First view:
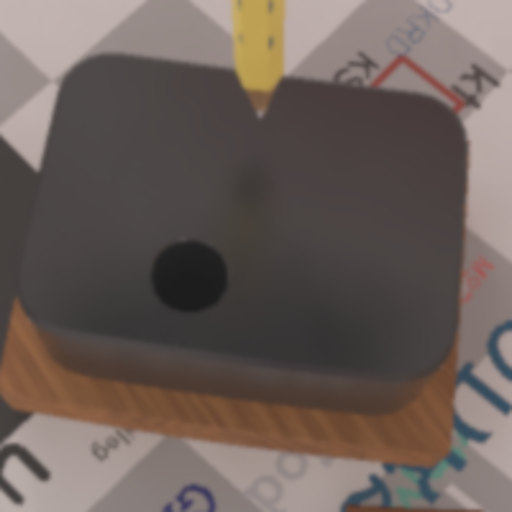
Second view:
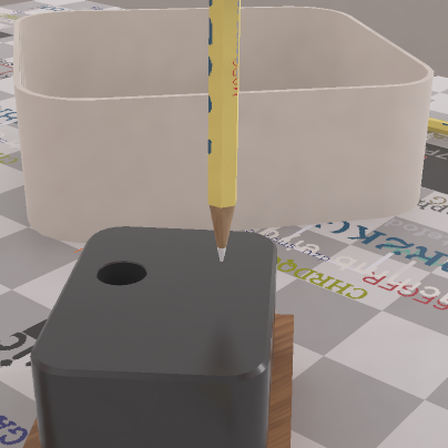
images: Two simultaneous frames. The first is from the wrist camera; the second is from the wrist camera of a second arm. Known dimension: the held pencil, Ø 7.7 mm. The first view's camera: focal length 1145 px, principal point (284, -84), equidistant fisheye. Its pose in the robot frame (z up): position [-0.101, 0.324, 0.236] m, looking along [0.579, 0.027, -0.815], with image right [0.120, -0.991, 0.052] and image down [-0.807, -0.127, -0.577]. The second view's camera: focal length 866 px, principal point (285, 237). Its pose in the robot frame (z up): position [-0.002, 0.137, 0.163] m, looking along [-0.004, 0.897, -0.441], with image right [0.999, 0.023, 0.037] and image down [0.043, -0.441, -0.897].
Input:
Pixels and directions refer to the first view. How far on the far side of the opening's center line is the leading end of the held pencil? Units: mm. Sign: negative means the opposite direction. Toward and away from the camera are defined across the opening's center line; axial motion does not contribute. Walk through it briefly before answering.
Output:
The first view: bottom at (260, 115), opening at (189, 275)
The second view: bottom at (221, 261), opening at (121, 272)
Let g be the gap along the axis, d the offset away from the first view's camera, and s the offset to the right in the first view
s ≈ 11.5 mm
In the first view it looks 26.0 mm out along the axis: 0.3 g + 0.95 d - 0.1 s = 26.0
In the second view it looks 1.5 mm out along the axis: 0.88 g - 0.04 d - 0.47 s = 1.5
Solving: g = 9.0 mm, d = 25.7 mm
Answer: +25.7

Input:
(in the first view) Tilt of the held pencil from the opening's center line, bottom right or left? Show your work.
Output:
Bottom at (260, 115)
30 mm back along its center line: (258, 25)
If it were straight, that would be at (267, 27)
The difference has a component of 9.2 px left
At about 6.86 px/mm, that's 9.2 / 6.86 = 1.3 mm
Its top leans asin(1.3 / 30) = 2° that way, so its bottom points right
Answer: right

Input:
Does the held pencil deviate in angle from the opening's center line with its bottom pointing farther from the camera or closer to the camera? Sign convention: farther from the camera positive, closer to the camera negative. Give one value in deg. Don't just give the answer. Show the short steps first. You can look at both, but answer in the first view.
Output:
Bottom at (260, 115)
30 mm back along its center line: (258, 25)
If it were straight, that would be at (267, 27)
The difference has a component of 1.6 px farther from the camera
At about 5.94 px/mm, that's 1.6 / 5.94 = 0.3 mm
Its top leans asin(0.3 / 30) = 1° that way, so its bottom points closer to the camera
Answer: -1
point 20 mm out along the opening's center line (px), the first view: (186, 236)
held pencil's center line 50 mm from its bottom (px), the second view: (224, 61)
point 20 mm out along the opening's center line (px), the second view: (118, 203)
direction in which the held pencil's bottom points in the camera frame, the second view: [-0.04, 0.92, 0.40]
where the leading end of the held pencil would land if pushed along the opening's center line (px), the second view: (221, 292)
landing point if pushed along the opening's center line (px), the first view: (259, 137)

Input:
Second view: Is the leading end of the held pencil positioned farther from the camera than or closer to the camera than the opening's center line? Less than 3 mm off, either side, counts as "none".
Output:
closer

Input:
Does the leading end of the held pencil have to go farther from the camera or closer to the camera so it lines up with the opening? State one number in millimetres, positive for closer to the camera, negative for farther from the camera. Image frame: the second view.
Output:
-12.1
